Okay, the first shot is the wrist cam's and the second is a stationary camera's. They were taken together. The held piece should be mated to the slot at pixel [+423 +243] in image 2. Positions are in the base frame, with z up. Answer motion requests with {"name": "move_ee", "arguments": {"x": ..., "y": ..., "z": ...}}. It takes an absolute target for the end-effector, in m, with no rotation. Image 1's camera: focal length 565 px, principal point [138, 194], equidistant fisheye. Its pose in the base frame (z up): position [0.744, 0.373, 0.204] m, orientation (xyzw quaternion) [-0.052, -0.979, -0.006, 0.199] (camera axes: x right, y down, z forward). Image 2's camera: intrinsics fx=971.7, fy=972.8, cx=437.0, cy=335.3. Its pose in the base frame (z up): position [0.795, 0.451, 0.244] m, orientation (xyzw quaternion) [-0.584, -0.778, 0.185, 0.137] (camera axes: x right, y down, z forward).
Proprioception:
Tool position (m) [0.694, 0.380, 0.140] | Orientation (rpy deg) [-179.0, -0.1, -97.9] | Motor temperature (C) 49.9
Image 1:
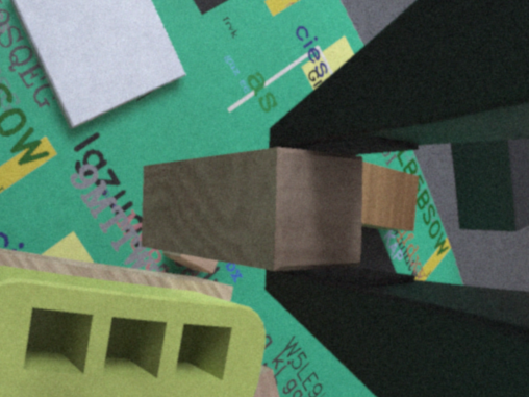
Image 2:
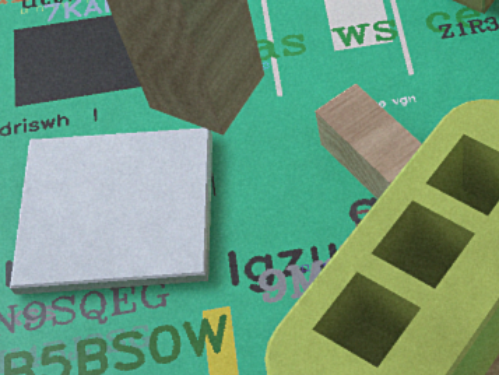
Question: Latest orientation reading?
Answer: [-179.0, -0.1, -97.9]

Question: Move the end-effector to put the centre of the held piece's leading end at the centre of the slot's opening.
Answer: {"name": "move_ee", "arguments": {"x": 0.691, "y": 0.418, "z": 0.102}}
